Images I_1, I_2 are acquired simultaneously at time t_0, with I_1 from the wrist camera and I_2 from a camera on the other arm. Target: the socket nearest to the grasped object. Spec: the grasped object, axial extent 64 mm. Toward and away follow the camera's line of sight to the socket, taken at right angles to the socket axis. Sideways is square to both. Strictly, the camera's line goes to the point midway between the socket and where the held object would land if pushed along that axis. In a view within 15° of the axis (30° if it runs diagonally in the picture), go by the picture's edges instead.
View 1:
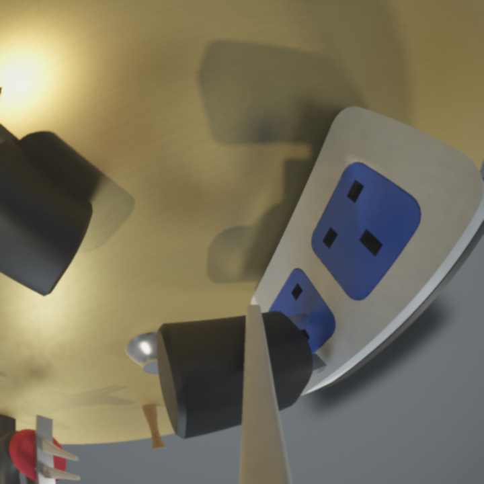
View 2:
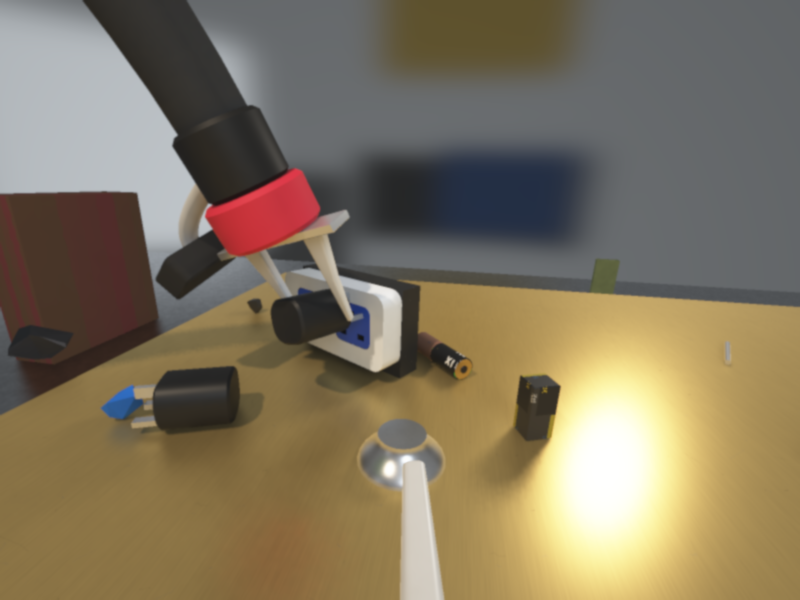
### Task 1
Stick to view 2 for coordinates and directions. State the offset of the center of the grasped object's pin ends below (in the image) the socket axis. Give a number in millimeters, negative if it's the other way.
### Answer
-15.9
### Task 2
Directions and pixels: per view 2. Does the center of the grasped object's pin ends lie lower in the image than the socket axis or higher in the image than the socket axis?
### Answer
higher
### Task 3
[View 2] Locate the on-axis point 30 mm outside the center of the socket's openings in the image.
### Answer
[325, 333]
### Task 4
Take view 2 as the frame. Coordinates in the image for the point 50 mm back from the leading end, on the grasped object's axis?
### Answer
[301, 318]
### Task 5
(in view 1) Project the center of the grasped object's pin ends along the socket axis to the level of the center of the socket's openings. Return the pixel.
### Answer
[313, 350]
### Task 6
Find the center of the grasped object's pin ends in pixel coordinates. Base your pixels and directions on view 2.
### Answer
[350, 305]
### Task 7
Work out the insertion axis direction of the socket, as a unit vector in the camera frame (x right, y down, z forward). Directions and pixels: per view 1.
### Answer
[0.90, 0.02, 0.44]
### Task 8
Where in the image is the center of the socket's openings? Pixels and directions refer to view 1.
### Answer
[295, 320]
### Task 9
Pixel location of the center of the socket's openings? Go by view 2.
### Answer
[351, 324]
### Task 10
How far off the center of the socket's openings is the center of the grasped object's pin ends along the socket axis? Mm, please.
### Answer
1.6 mm
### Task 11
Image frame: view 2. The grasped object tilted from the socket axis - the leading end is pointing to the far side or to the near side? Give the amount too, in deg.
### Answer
0 deg
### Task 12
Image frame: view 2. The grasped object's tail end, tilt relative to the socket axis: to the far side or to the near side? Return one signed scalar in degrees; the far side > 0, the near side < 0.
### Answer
0
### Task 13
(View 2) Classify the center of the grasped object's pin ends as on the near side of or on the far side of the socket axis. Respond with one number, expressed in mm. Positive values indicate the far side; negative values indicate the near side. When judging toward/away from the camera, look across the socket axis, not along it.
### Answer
-7.6
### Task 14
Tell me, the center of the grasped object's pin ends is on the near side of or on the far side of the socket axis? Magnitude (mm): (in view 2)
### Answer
near side, 7.6 mm
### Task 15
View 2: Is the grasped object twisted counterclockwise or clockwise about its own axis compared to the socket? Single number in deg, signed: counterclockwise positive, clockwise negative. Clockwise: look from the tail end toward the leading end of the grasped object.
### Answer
+16
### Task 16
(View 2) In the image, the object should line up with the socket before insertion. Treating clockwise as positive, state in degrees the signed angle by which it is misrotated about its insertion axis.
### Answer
-16°
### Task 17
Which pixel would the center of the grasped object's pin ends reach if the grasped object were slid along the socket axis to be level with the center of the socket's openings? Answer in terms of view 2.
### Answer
[351, 304]
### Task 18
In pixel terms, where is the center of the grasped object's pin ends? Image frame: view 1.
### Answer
[310, 351]
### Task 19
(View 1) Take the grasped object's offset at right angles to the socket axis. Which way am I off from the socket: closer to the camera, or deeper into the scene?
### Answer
Closer to the camera.
